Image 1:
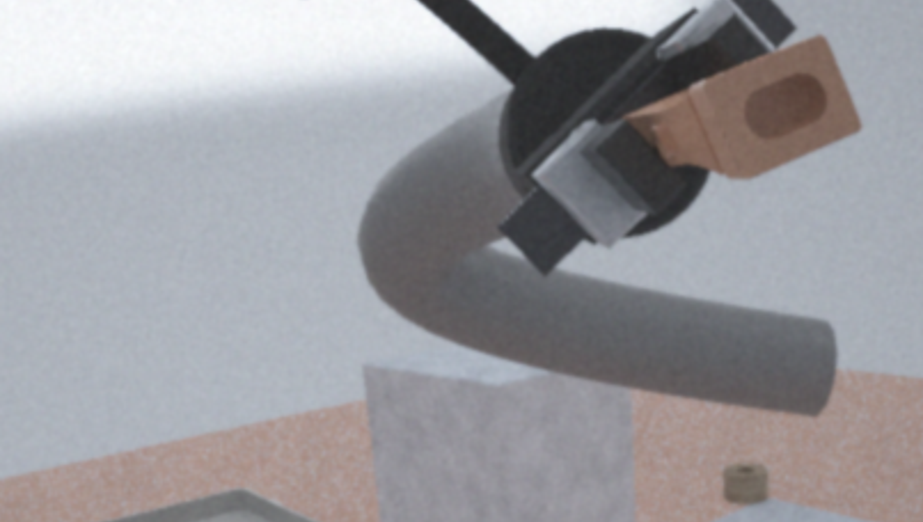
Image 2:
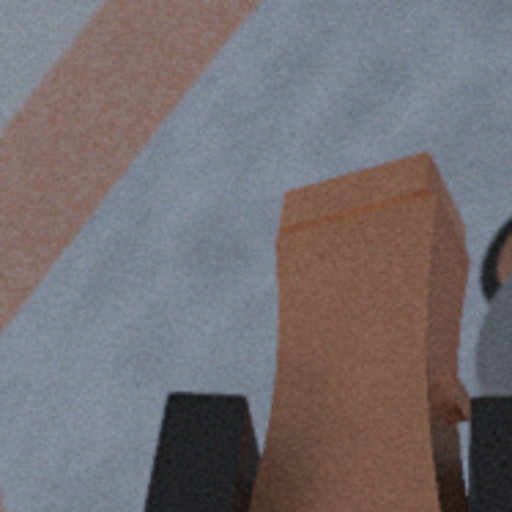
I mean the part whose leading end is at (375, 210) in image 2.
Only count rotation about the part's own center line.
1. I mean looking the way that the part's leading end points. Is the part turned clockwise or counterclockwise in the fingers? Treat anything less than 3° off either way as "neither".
Counterclockwise

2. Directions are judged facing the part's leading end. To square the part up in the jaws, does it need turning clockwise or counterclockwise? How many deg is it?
Counterclockwise, 20°
